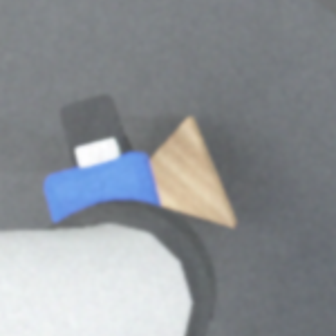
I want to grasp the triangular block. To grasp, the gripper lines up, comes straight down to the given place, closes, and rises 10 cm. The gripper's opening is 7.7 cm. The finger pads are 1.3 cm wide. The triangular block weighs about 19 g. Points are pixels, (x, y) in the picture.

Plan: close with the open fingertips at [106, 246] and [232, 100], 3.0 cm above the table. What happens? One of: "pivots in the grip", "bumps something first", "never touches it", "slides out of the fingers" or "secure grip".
secure grip
